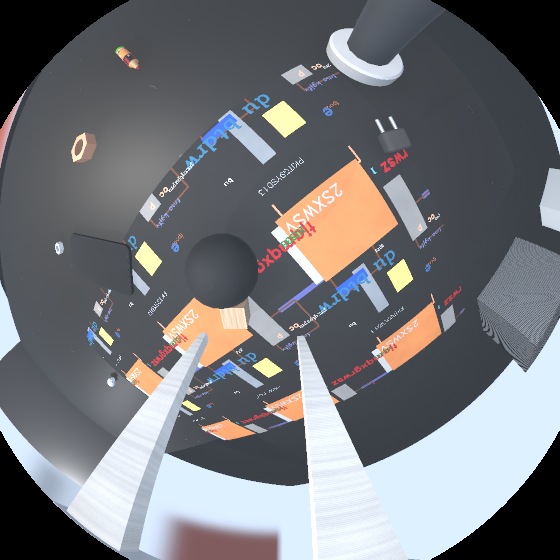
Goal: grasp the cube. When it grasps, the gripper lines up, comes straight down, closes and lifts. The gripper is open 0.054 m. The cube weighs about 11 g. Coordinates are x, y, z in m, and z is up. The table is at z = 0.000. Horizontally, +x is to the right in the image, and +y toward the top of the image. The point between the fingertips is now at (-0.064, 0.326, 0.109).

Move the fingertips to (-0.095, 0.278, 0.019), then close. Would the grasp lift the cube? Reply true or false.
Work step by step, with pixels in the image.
Open fingertips: (213, 319) and (260, 320)
Their height above the table: 0.019 m
Way in: clear.
The fingers overlap it by 0.007 m from their tips.
Width at the pads: 0.026 m
Once gripped, the pads press on it head-on.
Weight: about 11 g
Center of mass: (235, 312), 0.007 m horizontally from the middle of where it's gripped
The pads can hold that.
Answer: true
